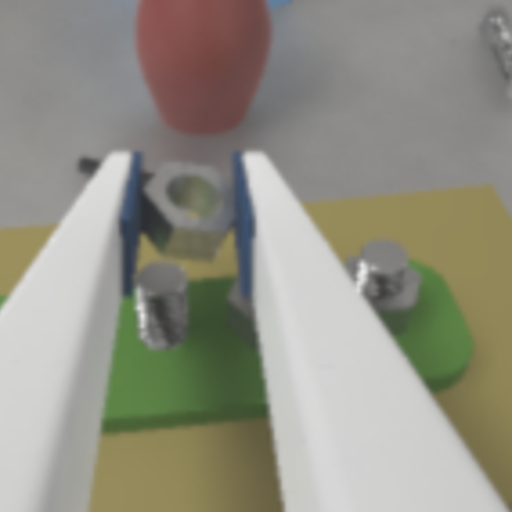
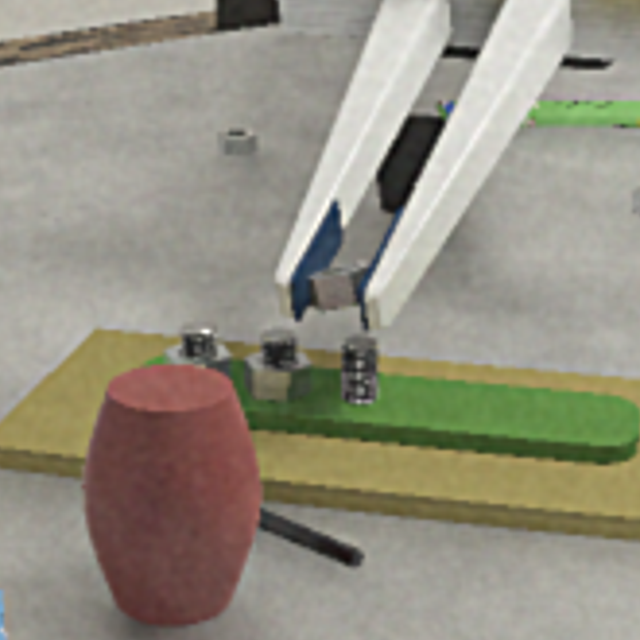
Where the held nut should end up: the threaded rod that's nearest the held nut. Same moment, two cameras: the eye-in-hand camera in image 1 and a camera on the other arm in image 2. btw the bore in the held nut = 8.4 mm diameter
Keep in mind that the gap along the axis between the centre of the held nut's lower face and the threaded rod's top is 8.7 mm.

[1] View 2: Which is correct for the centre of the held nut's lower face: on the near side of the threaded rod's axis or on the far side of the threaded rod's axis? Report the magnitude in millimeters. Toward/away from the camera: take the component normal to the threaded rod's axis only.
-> Near side, 0.5 mm
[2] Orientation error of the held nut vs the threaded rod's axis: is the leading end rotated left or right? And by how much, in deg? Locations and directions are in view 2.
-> Right, 14°
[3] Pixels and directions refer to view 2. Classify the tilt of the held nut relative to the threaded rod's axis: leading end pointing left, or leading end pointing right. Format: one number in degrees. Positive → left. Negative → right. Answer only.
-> -14
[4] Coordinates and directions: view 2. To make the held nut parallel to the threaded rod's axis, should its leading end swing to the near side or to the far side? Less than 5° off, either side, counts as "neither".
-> Far side
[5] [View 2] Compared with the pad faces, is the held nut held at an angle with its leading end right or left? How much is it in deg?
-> Unclear from this view: somewhere between 5° right and 35° right. I'd look again from closer, or from another side.
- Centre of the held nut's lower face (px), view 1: (181, 227)
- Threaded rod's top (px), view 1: (161, 277)
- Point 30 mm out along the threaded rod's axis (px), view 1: (157, 113)
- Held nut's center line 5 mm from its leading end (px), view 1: (191, 204)
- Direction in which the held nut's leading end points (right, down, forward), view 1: [-0.28, 0.72, 0.63]
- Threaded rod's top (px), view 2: (360, 341)
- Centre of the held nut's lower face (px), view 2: (345, 302)
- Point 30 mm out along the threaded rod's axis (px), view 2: (364, 202)
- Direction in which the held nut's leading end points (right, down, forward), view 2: [0.23, 0.96, 0.13]
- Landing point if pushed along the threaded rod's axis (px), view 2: (344, 342)
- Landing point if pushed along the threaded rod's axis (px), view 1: (181, 270)
